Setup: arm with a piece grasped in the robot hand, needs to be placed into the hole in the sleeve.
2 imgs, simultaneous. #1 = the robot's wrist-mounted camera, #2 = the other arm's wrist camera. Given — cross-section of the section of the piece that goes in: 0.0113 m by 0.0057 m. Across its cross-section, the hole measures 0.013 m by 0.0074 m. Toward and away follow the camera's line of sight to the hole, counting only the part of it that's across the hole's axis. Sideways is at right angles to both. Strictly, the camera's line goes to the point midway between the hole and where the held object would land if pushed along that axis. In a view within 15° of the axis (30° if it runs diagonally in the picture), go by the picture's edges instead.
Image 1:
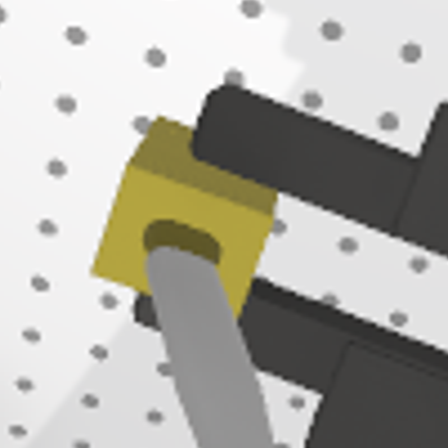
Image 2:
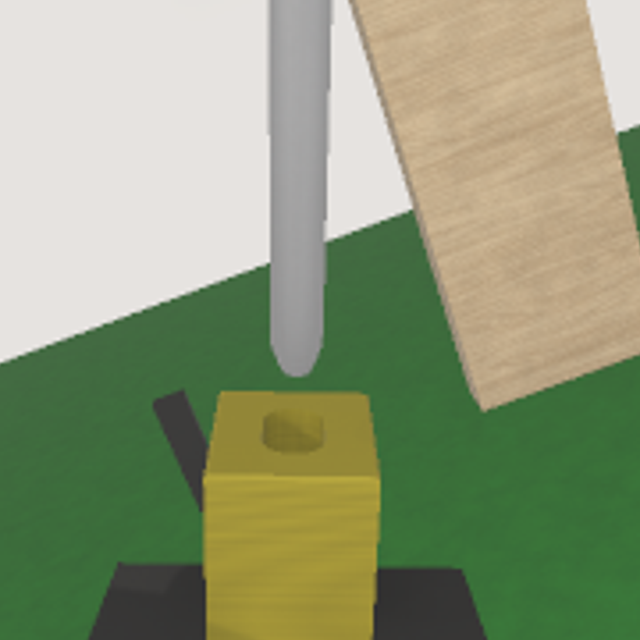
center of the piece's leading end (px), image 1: [178, 261]
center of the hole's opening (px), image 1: [181, 246]
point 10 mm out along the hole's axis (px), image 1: [176, 264]
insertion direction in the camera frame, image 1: [-0.04, -0.31, 0.95]
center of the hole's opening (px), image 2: [293, 430]
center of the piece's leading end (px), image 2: [297, 360]
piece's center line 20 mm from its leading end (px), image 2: [299, 199]
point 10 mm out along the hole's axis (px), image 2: [295, 351]
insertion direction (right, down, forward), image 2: [-0.03, 0.91, 0.41]
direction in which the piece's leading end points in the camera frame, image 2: [-0.02, 0.81, 0.59]
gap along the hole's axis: 9 mm
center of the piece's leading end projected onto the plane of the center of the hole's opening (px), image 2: [295, 431]
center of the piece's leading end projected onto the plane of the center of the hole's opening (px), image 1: [183, 245]

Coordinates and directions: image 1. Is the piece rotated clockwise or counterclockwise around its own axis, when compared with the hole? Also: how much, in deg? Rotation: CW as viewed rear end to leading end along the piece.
2° clockwise

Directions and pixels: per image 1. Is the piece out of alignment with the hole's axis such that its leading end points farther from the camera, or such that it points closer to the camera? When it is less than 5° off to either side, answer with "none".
none

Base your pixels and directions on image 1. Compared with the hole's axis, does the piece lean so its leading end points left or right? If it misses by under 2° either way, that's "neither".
left

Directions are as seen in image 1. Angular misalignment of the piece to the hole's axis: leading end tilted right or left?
left
